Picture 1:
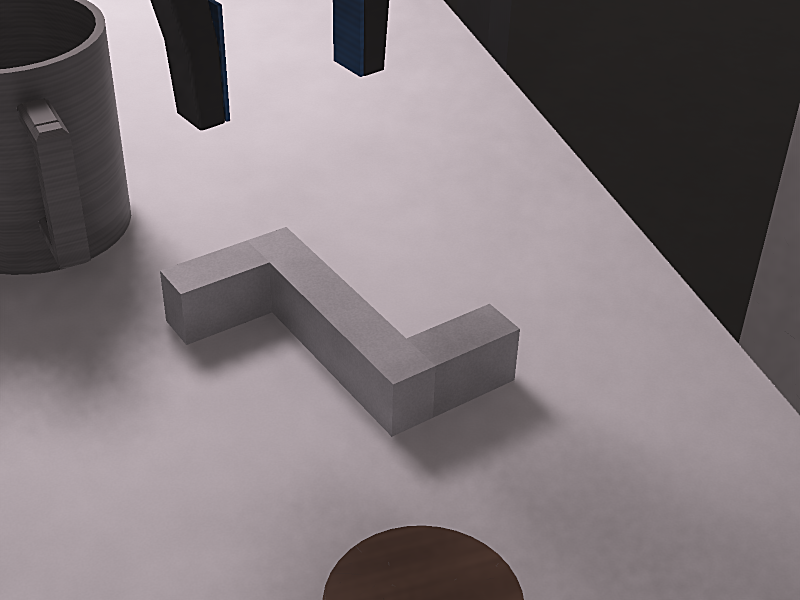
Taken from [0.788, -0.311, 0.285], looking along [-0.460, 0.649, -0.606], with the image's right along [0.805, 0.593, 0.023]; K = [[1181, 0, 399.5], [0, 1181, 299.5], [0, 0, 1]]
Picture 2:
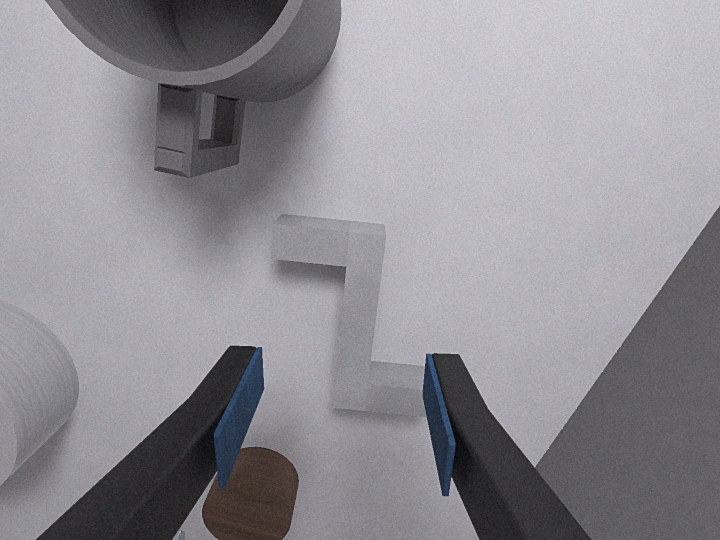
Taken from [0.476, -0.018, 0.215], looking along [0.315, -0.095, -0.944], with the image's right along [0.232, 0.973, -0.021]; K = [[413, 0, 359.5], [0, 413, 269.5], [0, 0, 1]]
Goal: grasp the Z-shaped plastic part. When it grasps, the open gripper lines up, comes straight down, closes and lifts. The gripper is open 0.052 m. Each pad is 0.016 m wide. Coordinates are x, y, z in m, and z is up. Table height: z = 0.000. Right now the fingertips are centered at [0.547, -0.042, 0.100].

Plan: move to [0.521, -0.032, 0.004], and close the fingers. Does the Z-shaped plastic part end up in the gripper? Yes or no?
No

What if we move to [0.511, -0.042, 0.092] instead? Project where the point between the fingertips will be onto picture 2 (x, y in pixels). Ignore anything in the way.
[317, 262]

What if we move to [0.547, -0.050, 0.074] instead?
[327, 337]

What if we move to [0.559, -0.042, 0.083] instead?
[353, 372]

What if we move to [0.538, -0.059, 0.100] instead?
[285, 356]
